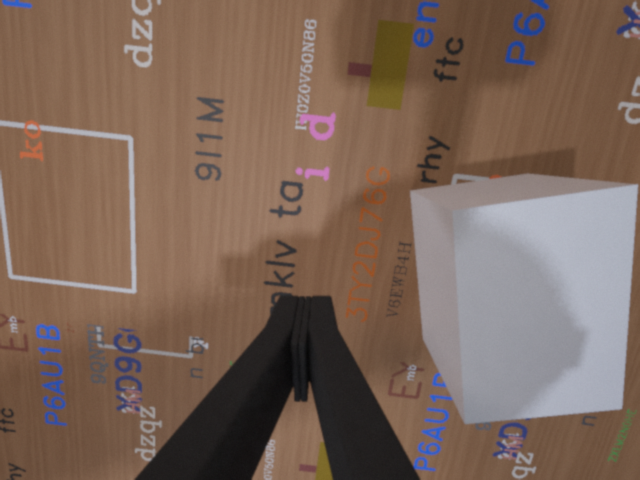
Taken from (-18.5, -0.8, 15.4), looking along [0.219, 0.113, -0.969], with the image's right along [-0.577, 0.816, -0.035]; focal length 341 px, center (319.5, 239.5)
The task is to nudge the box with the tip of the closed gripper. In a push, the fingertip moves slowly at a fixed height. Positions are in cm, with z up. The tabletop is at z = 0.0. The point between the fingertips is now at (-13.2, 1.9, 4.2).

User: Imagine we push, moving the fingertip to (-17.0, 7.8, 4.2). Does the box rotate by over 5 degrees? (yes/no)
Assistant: yes
